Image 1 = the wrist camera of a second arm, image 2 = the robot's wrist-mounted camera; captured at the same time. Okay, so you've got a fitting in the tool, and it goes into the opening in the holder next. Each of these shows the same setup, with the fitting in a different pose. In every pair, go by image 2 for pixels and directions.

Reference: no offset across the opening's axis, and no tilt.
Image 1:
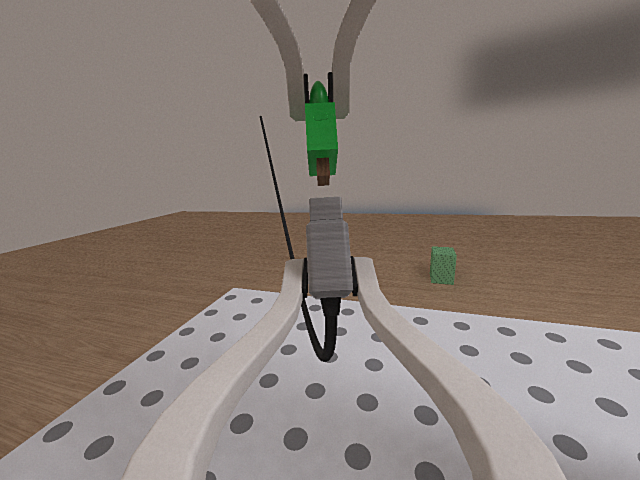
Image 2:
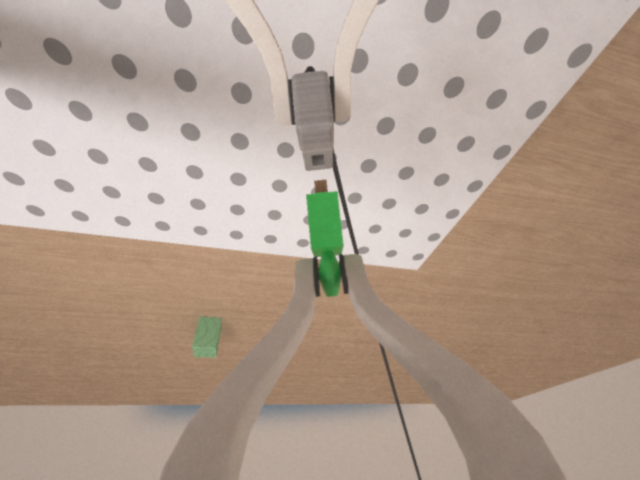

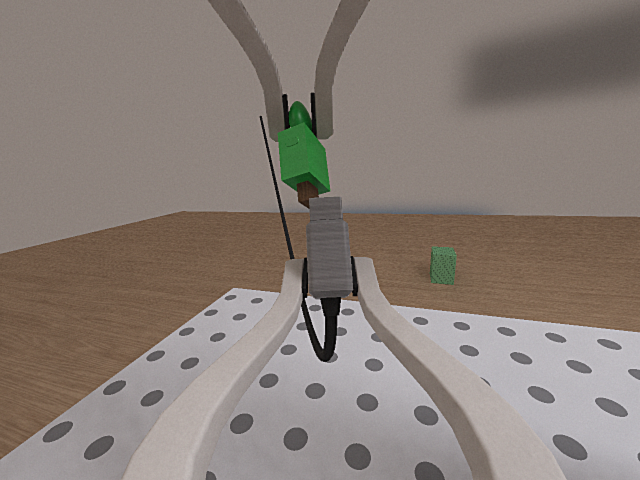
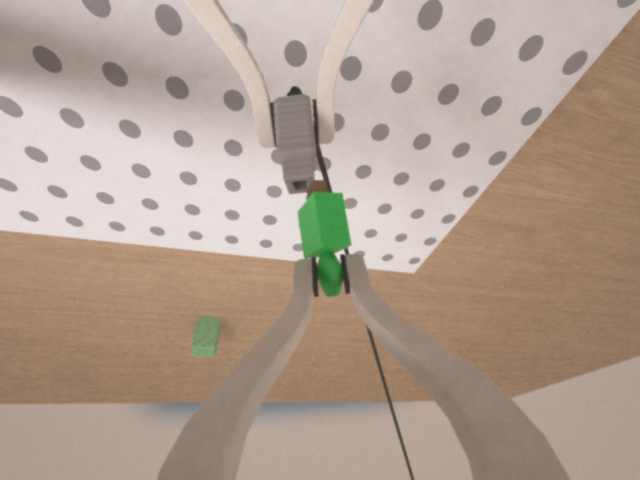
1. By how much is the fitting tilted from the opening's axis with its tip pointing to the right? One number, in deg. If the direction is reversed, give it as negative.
-3
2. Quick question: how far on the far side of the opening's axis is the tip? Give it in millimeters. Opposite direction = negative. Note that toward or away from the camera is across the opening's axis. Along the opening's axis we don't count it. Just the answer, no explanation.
-0.8
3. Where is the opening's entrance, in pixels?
[300, 186]
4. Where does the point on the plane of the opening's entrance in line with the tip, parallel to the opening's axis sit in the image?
[315, 184]

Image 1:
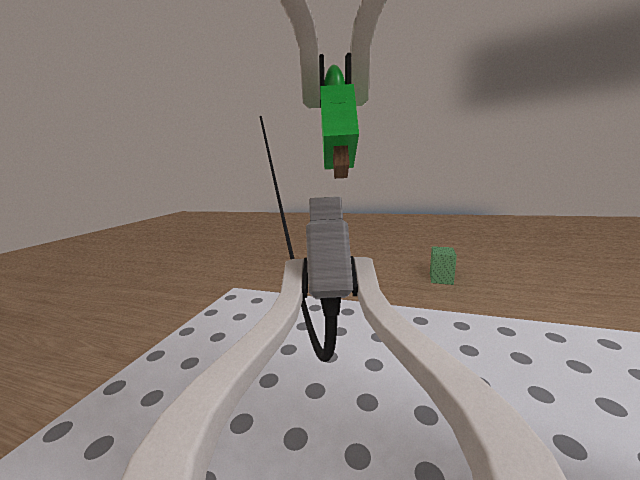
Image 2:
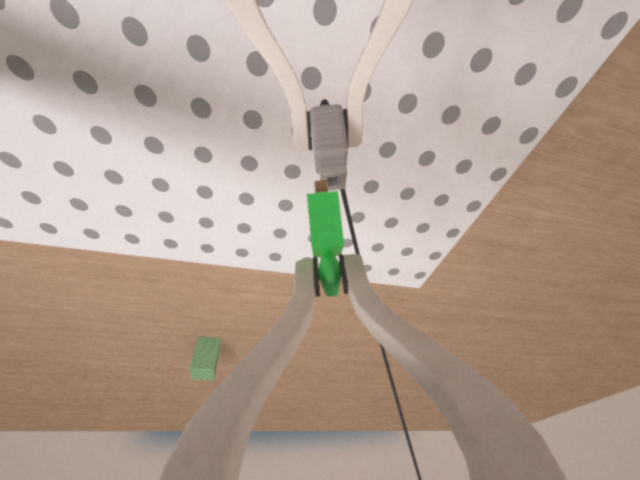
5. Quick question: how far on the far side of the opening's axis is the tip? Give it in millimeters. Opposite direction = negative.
-12.1
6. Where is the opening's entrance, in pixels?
[333, 182]
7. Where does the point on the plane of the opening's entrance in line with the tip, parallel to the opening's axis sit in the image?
[319, 169]

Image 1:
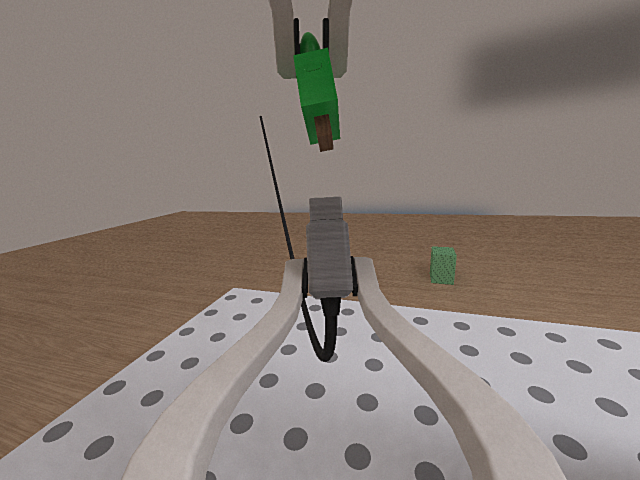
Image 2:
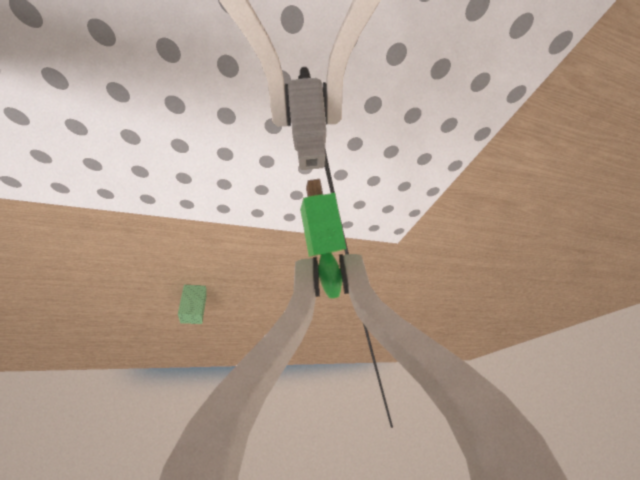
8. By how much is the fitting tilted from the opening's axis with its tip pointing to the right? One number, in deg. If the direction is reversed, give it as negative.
-5
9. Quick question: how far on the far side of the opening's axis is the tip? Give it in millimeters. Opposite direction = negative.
-17.8
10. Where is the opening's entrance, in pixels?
[311, 163]
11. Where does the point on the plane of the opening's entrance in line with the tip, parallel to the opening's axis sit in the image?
[309, 146]

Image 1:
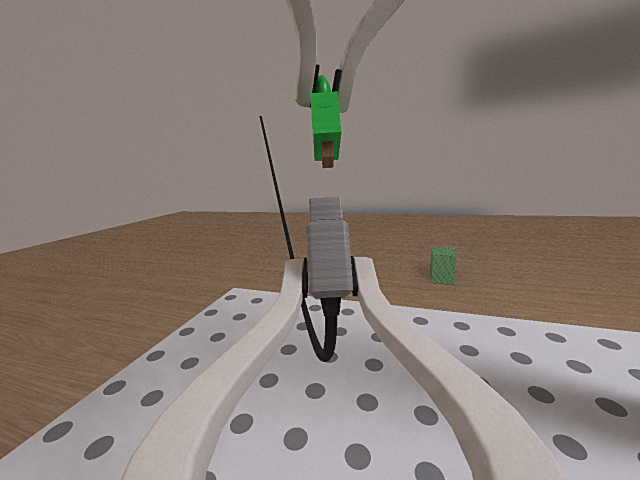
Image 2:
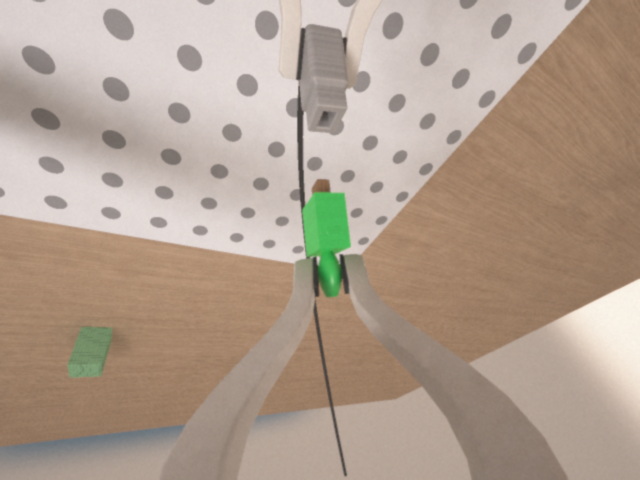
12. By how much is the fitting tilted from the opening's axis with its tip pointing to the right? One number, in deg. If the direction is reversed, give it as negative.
0
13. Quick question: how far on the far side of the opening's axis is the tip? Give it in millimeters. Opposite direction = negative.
6.4
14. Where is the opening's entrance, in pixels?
[326, 120]
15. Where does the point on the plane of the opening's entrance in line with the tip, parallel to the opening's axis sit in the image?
[314, 132]

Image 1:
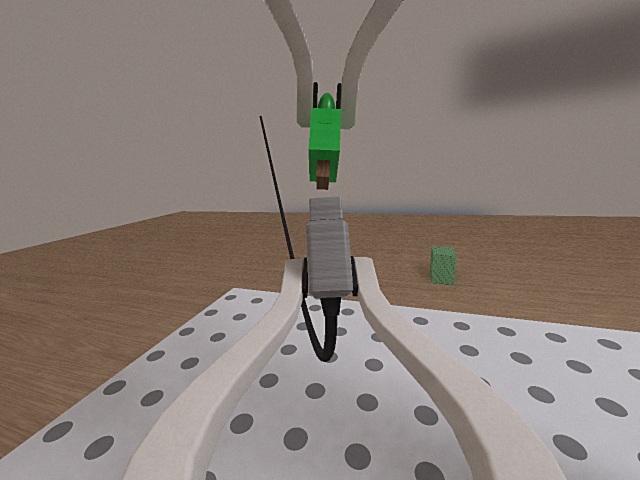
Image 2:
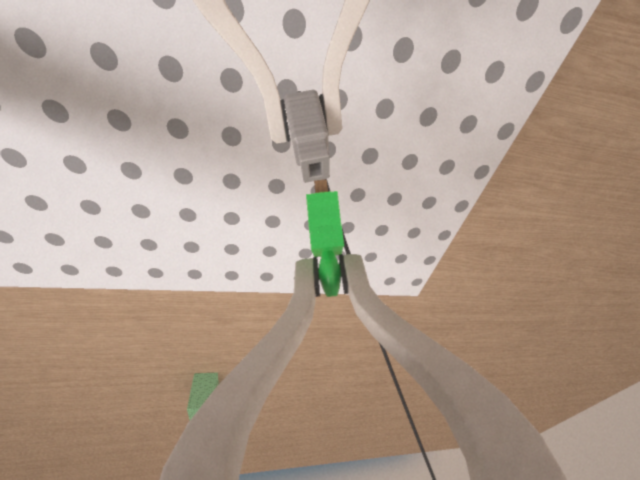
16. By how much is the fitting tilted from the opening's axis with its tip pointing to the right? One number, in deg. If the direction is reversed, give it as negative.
6
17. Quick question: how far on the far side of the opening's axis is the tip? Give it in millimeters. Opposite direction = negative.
-1.9
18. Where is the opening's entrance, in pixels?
[315, 170]
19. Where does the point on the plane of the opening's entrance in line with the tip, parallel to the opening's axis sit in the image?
[316, 167]
